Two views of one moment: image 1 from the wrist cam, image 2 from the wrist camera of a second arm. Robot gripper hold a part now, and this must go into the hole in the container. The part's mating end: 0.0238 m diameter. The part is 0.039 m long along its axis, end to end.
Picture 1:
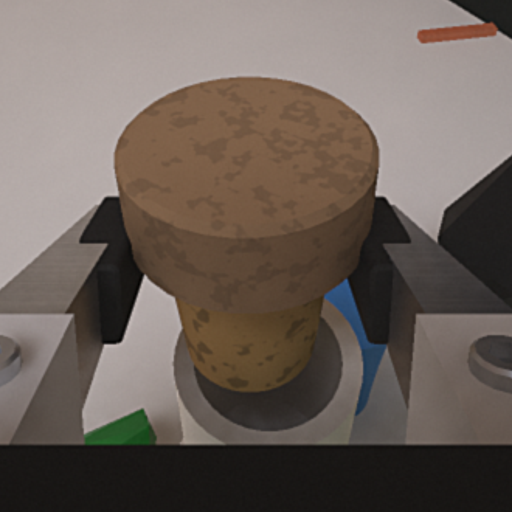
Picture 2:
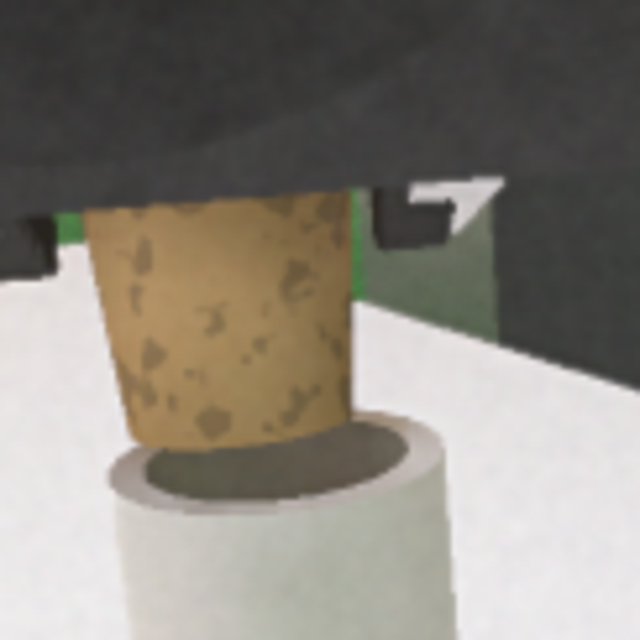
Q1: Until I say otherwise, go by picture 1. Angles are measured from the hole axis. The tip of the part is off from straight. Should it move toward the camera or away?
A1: away
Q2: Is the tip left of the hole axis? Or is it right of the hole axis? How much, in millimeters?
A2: Left, 3 mm
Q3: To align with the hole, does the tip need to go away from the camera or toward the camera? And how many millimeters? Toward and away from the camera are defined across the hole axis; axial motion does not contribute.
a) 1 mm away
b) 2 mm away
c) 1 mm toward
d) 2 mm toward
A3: d
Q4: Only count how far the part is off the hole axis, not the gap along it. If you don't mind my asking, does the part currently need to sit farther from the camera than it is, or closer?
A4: closer
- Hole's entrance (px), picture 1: [267, 356]
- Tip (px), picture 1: [250, 333]
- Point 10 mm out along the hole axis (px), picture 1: [268, 321]
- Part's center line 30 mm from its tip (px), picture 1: [247, 192]
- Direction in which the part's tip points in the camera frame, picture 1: [0.02, 0.81, 0.58]
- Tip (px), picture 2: [242, 421]
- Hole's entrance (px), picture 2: [276, 457]
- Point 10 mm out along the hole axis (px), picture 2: [265, 351]
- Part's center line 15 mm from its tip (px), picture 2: [223, 259]
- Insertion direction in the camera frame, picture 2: [0.08, 0.94, 0.34]
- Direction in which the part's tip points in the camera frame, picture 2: [0.09, 0.96, 0.26]
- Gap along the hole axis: 3 mm
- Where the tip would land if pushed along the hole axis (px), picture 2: [245, 452]
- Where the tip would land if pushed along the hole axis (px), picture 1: [250, 343]
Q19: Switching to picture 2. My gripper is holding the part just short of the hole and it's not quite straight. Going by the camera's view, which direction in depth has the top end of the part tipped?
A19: Away from the camera
